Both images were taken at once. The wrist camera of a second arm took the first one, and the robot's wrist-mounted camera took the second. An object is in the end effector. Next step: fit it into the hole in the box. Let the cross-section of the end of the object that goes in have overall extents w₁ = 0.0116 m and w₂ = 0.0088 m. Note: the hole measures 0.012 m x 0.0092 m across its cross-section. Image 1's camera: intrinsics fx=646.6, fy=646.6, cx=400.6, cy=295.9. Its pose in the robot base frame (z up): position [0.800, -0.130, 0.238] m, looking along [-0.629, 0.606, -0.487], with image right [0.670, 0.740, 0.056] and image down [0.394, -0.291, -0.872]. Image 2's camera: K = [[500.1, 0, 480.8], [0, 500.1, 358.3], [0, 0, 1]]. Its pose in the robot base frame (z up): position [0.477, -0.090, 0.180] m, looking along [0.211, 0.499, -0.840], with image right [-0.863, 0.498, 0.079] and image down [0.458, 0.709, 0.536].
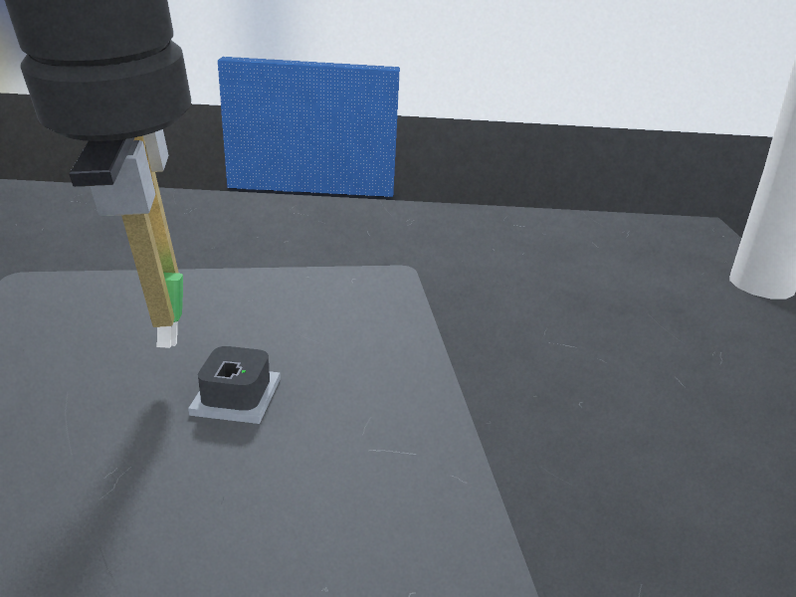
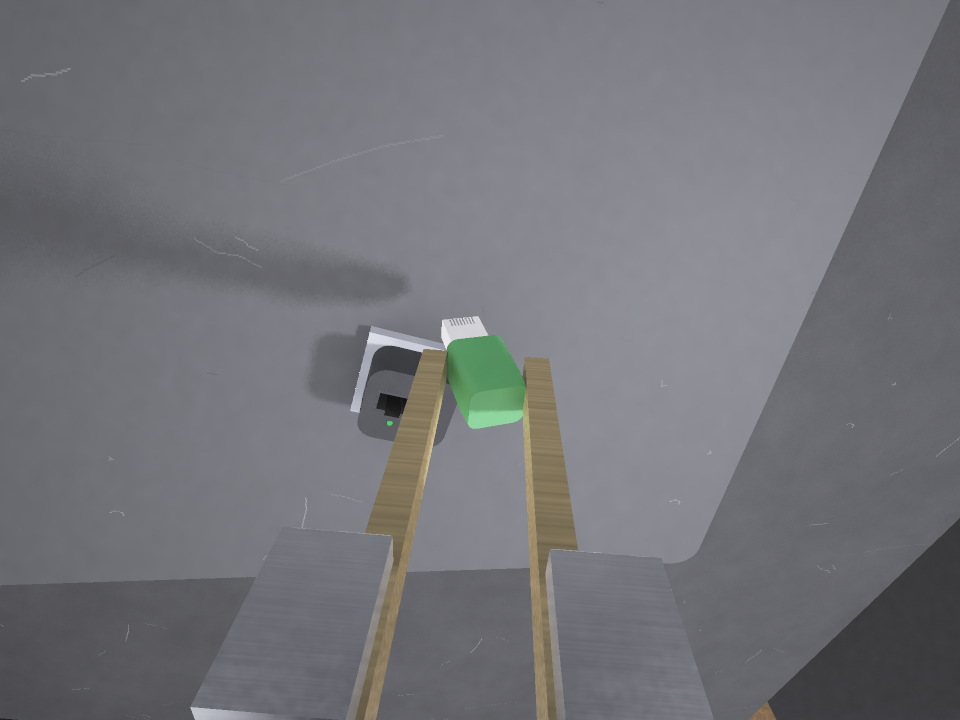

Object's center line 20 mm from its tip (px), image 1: x=166, y=308
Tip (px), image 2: x=459, y=326
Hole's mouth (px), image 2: x=395, y=404
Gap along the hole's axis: 3 mm

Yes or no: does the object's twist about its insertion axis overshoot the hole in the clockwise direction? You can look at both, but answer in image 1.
No
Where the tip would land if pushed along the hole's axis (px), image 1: x=166, y=349

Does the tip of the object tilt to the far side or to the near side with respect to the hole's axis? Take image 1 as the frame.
Near side

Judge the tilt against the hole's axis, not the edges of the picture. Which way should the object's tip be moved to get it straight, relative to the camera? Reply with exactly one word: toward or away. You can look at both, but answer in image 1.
away
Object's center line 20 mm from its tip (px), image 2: x=478, y=366
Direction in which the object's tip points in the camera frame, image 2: [-0.30, -0.61, 0.73]
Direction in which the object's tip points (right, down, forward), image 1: [-0.13, 0.96, 0.26]
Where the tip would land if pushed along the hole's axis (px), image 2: x=459, y=321

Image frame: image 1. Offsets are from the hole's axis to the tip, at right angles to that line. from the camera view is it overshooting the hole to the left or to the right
to the left

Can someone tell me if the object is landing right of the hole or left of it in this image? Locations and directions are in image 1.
It's landing left of it.
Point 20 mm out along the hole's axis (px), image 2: x=391, y=442
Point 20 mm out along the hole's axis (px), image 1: x=224, y=337

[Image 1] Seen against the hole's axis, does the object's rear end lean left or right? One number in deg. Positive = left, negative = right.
-8.6
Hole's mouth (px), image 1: x=227, y=369
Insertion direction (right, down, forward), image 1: [-0.06, 0.87, 0.49]
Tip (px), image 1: x=165, y=344

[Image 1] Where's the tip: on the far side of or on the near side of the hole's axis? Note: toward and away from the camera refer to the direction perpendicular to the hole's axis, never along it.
Far side

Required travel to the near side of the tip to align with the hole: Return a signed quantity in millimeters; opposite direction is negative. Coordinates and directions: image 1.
27
